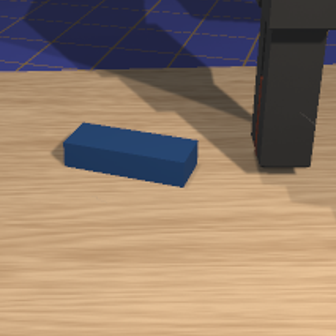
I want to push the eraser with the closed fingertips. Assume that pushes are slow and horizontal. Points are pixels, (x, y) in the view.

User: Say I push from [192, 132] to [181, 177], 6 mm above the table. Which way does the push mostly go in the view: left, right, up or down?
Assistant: down

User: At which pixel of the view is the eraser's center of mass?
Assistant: [130, 153]

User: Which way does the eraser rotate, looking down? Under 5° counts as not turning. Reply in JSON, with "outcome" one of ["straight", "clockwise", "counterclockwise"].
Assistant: {"outcome": "clockwise"}
